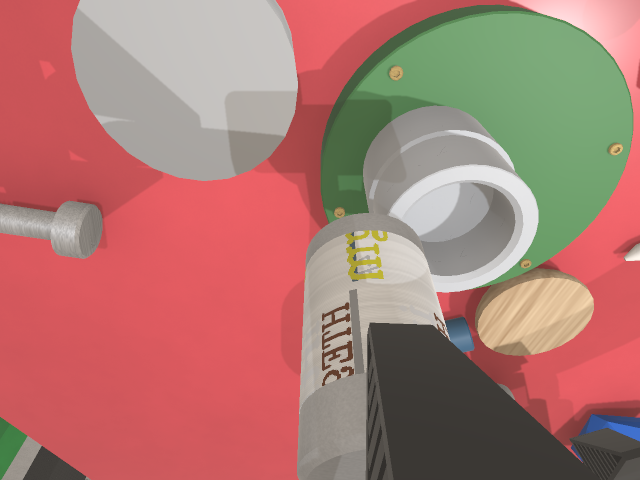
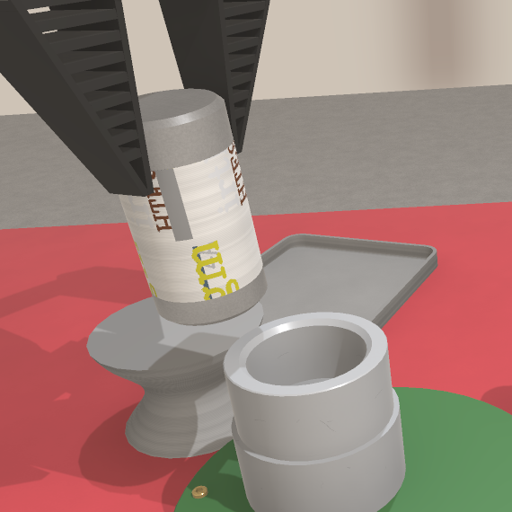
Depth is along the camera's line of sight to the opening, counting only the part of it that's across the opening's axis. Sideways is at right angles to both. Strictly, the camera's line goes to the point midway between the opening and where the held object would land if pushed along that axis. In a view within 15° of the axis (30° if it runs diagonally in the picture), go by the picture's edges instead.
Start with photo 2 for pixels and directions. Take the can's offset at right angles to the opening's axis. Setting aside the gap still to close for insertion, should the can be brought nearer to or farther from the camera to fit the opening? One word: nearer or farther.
nearer
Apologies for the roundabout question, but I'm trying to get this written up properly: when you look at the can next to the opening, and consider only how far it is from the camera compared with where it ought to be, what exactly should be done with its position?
Move it closer to the camera
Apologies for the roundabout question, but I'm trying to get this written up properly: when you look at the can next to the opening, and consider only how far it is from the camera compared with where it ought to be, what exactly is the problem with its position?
It's too far from the camera
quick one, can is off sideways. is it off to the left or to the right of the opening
to the left
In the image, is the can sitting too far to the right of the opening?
No
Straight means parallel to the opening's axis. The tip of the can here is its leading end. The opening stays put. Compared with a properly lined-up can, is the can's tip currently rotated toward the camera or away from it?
The tip is rotated 4° away from the camera.
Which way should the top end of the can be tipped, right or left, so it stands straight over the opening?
It should be tipped right.
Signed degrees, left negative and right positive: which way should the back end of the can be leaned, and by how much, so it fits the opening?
+2°
